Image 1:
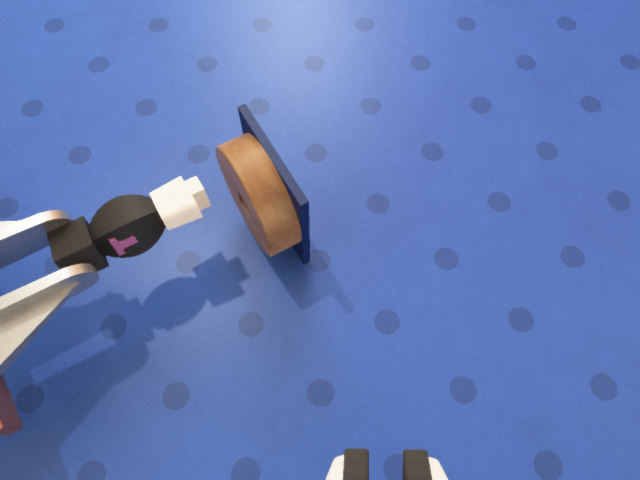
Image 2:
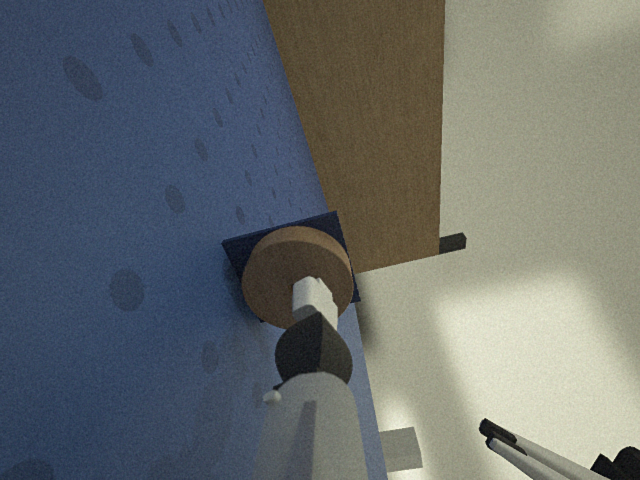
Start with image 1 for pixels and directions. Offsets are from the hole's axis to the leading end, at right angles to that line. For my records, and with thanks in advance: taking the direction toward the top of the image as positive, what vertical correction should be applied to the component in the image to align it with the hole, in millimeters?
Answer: -14.0 mm

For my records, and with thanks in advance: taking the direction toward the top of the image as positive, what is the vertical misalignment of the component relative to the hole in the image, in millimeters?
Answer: +14.0 mm

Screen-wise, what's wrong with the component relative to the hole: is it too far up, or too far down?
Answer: It's too far up on the screen.

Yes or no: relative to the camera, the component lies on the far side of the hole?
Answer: No

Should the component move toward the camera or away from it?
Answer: away
